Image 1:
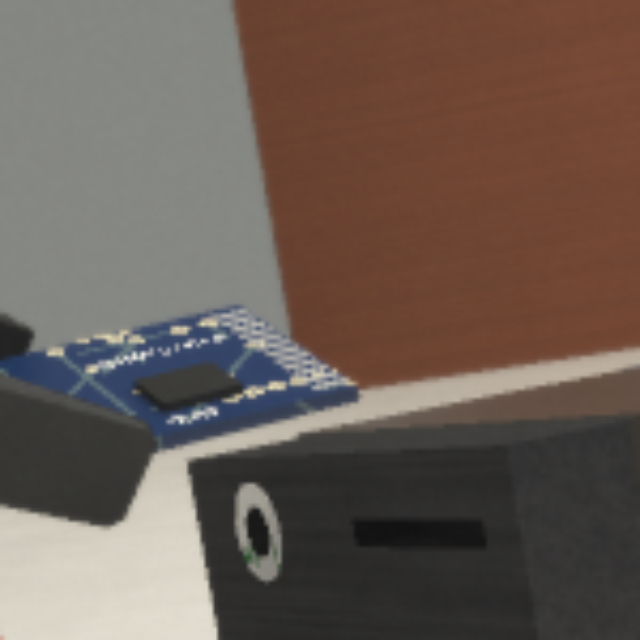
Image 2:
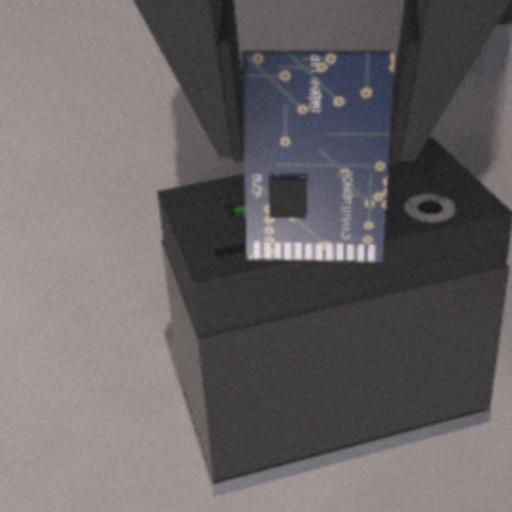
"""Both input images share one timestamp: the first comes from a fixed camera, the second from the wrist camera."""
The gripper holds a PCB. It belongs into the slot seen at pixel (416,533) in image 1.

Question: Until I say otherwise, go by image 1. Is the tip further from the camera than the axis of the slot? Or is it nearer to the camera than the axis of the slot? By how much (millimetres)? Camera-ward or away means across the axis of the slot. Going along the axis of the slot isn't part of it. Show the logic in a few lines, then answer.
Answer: Image 1: tip at (298,350), slot at (416,533)
Image 2: tip at (314,258), slot at (275,241)
Let g be the gap along the axis, d the offset away from image 1's camera, and s the offset downward in image 1
s ≈ -20.2 mm
In image 1 it looks 7.4 mm out along the axis: 0.89 g + 0.46 d + 0.02 s = 7.4
In image 2 it looks 7.4 mm across the axis (right is positive): 0.94 d - 0.35 s = 7.4
Solving: g = 8.6 mm, d = 0.4 mm
So: 0.4 mm further

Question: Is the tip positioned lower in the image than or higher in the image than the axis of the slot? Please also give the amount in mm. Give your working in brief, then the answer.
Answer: Tip at (298,350), slot at (416,533)
Gap along the axis ≈ 8.6 mm
Pushed straight in, it lands at (375,337)
Its miss has a component of 200.7 px toward the top of the picture
Scale that way ≈ 9.94 px/mm
Offset = 200.7 / 9.94 = 20.2 mm
So: 20.2 mm higher

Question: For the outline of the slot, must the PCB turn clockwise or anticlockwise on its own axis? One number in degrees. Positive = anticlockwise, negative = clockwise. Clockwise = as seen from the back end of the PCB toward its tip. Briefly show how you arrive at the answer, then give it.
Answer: Across its tip, its midline runs from (298,343) to (299,358)
Matched to the slot, that would run from (296,342) to (300,358)
So it's rolled about 21° clockwise
So: 21

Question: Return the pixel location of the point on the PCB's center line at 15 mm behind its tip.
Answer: (159,384)

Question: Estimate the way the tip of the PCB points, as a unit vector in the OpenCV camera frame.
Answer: [0.86, -0.25, 0.45]

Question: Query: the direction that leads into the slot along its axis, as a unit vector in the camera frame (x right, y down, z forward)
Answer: [0.85, -0.19, 0.50]

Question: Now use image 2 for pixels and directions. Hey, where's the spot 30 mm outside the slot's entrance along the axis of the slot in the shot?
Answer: (269,119)

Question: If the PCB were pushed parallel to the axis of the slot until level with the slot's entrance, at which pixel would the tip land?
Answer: (314,293)
